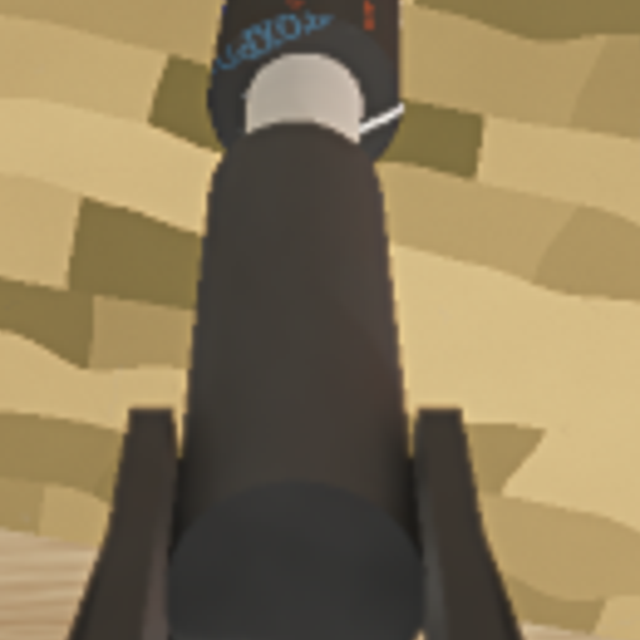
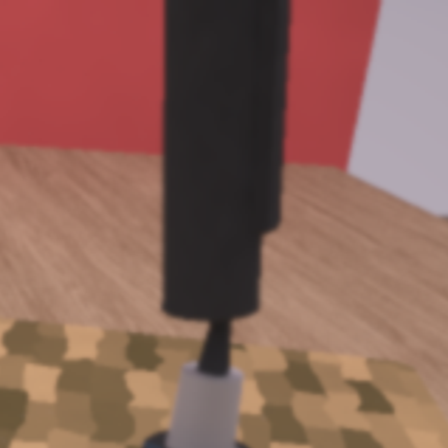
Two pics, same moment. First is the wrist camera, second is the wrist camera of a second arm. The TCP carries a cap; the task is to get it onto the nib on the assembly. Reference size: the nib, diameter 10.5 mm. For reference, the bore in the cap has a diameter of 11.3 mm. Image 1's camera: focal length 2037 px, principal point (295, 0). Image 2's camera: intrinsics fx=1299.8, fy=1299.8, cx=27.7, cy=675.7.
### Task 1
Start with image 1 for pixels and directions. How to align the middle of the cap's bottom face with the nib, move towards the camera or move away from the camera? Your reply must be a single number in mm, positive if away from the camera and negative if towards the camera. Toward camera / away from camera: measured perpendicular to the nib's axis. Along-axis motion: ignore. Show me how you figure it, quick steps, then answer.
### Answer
Image 1: leading end at (295, 201), nib at (295, 215)
Image 2: leading end at (210, 310), nib at (221, 318)
Let g be the gap along the axis, d the offset away from image 1's camera, and s the offset to the right in image 1
s ≈ -0.1 mm
In image 1 it looks -1.1 mm out along the axis: 0.5 g + 0.87 d = -1.1
In image 2 it looks 0.9 mm out along the axis: 0.97 g + 0.05 d + 0.24 s = 0.9
Solving: g = 1.0 mm, d = -1.9 mm
Final answer: 1.9
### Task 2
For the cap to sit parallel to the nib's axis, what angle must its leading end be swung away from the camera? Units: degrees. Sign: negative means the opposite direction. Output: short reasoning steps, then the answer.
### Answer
Leading end at (295, 201)
50 mm back along its center line: (295, 525)
If it were straight, that would be at (262, 618)
The difference has a component of 90.6 px towards the camera
At about 13.68 px/mm, that's 90.6 / 13.68 = 6.6 mm
Its back end leans asin(6.6 / 50) = 8° that way, so its leading end points away from the camera
Final answer: -8
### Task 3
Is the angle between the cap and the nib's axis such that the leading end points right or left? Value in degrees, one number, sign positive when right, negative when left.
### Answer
-2
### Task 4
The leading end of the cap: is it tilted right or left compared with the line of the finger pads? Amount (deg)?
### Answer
0°
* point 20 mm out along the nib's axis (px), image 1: (285, 351)
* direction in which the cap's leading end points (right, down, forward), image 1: [0.00, -0.28, 0.96]
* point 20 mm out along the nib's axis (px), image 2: (245, 175)
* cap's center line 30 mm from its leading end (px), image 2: (216, 87)
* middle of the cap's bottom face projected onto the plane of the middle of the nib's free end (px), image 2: (209, 317)
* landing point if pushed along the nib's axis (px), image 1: (295, 195)
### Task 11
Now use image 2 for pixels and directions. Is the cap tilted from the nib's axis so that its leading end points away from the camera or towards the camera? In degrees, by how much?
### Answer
0°
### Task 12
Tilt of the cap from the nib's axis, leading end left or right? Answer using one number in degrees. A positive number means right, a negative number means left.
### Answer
8
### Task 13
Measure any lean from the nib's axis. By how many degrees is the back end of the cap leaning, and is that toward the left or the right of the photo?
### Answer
8°, toward the left.
